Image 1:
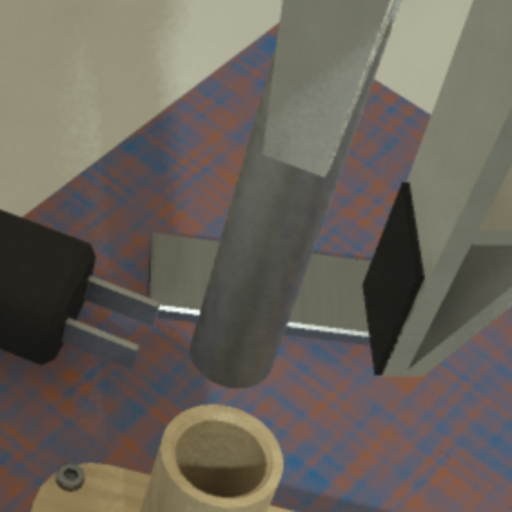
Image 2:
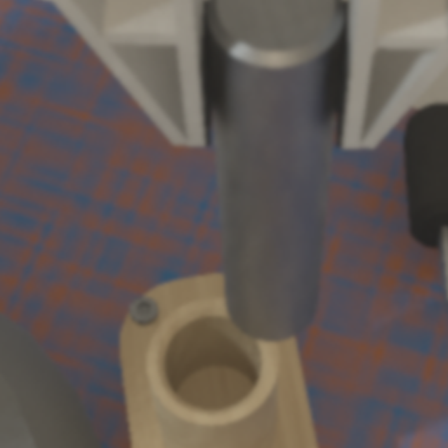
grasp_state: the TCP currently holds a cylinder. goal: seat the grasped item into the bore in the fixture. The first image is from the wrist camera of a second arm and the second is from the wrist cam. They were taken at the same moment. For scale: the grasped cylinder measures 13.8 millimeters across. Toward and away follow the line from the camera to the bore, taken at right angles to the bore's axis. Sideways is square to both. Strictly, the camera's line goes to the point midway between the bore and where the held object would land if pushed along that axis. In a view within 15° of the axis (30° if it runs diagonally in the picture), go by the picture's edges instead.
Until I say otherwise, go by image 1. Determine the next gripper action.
Shift the cylinder 3.9 mm right and 9.3 mm closer to the camera. Then guide it straight in.
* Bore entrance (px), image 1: (222, 455)
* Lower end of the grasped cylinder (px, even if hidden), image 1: (230, 358)
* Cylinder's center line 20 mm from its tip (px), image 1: (255, 280)
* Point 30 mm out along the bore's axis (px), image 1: (261, 345)
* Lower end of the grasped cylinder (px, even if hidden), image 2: (271, 300)
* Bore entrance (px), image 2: (212, 359)
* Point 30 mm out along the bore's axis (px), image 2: (206, 284)
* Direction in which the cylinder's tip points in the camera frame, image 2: [0.00, 0.53, 0.85]
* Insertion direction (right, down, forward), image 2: [0.00, 0.52, 0.85]
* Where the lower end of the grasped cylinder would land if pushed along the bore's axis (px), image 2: (270, 333)
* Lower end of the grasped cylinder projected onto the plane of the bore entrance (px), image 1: (214, 405)
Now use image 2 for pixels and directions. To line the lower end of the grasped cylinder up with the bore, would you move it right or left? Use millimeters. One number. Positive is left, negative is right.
+9.2
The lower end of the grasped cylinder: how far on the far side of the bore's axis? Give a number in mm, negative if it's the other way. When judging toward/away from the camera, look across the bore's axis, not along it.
+4.1
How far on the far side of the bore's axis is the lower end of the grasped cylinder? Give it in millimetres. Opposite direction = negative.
+4.1
